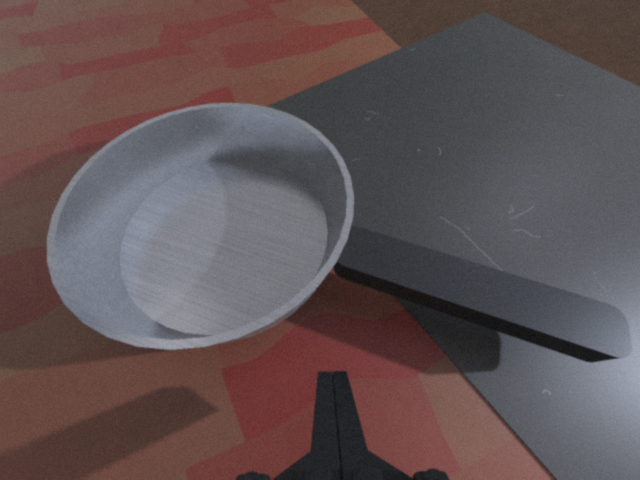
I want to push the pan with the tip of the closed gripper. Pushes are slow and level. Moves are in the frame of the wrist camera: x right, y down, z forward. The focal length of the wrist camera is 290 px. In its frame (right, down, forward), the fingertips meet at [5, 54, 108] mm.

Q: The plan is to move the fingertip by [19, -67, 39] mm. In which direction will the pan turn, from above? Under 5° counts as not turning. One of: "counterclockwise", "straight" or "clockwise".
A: counterclockwise
